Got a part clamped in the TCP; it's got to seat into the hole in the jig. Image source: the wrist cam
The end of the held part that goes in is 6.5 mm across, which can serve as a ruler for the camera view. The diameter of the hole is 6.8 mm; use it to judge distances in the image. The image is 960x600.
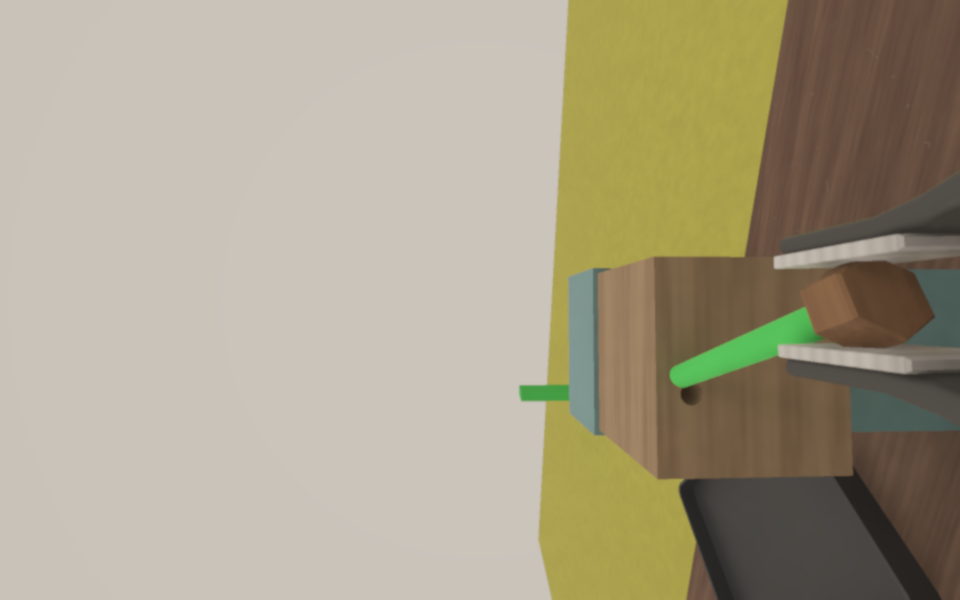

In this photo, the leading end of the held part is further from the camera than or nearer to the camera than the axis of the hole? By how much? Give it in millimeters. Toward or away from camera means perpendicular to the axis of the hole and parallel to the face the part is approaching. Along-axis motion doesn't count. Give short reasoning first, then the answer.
Leading end at (679, 376), hole at (691, 393)
Gap along the axis ≈ 1.1 mm
Pushed straight in, it lands at (677, 376)
Its miss has a component of 17.9 px nearer to the camera
Scale that way ≈ 3.29 px/mm
Offset = 17.9 / 3.29 = 5.4 mm
=> nearer, 5.4 mm
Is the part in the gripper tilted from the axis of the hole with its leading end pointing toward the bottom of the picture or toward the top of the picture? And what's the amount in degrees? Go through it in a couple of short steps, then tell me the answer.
Leading end at (679, 376)
50 mm back along its center line: (818, 321)
If it were straight, that would be at (834, 420)
The difference has a component of 92.4 px toward the top of the picture
At about 5.6 px/mm, that's 92.4 / 5.6 = 16.5 mm
Its rear end leans asin(16.5 / 50) = 19° that way, so its leading end points toward the bottom of the picture
=> down, 19 deg
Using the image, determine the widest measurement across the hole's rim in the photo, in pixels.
23 px
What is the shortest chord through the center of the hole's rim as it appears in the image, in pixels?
22 px
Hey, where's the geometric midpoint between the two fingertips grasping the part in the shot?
(820, 305)
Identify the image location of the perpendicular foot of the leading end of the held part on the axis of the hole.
(693, 394)
